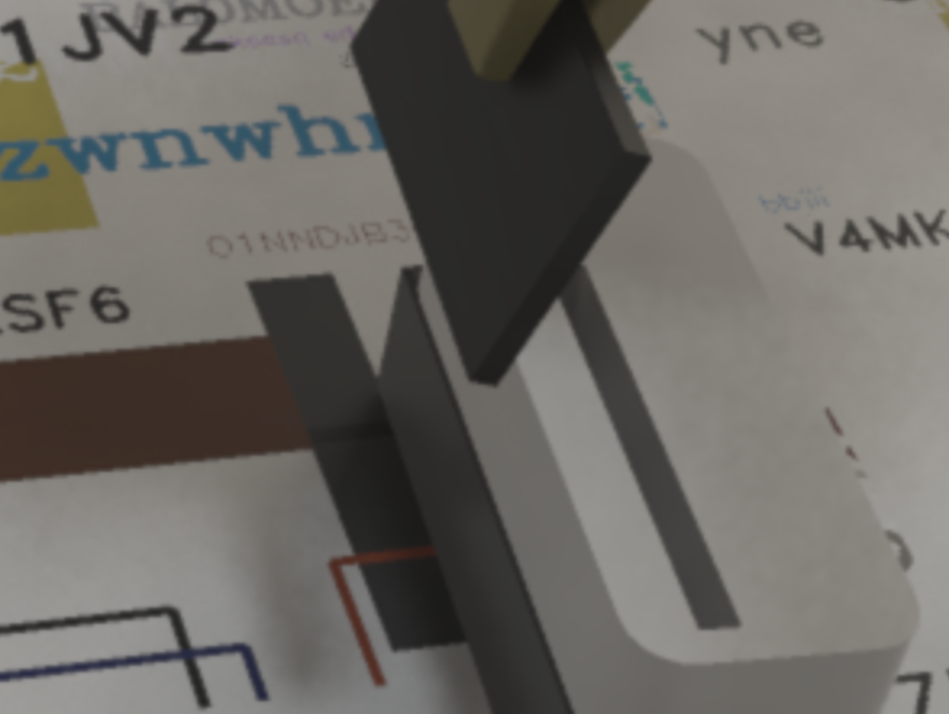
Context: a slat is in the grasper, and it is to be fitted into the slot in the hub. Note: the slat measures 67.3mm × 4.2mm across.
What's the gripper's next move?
Tilt the slat's back end 17° left and 7° towards the camera, pivoting on its lower end. Shift the slat 35.9 mm right and 9.9 mm towards the camera. Then slide it straight in.
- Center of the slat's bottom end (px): (418, 208)
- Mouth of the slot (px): (638, 437)
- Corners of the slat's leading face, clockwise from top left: (348, 47), (374, 53), (496, 388), (467, 382)
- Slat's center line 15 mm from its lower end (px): (471, 124)
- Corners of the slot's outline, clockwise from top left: (545, 267), (585, 265), (742, 627), (698, 630)
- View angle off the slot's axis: 48°
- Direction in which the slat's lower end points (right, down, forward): [-0.40, 0.68, 0.61]
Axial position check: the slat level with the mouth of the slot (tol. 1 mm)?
No
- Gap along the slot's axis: 21.2 mm
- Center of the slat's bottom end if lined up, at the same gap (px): (673, 320)
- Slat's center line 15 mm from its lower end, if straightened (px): (437, 120)
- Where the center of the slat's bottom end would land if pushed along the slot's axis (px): (393, 325)
